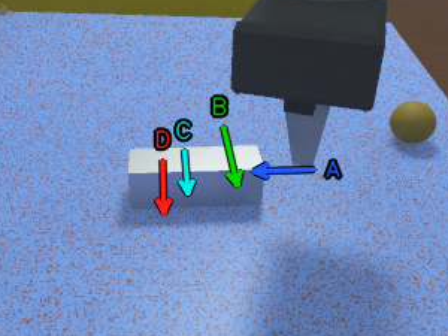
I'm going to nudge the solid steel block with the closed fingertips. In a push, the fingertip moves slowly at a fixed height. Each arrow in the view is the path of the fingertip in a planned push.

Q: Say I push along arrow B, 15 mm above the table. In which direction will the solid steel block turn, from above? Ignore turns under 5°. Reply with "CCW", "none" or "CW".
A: CW
